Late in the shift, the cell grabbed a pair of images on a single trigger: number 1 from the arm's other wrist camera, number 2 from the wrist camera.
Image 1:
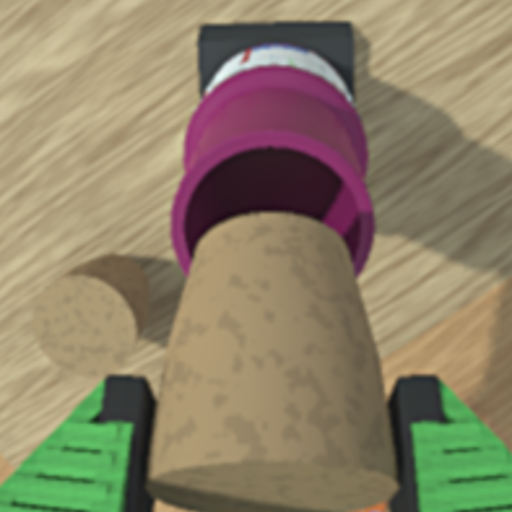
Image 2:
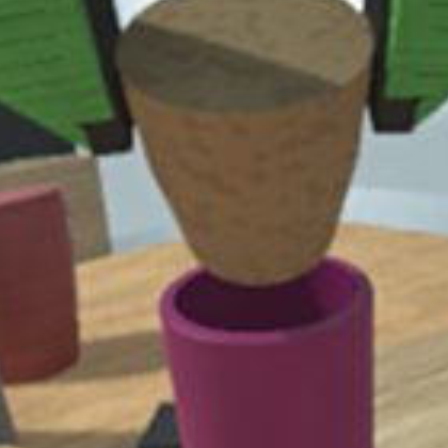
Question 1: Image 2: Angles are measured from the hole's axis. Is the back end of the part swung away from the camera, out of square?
No
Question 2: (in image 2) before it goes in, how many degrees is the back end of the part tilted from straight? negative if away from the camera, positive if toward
+28°
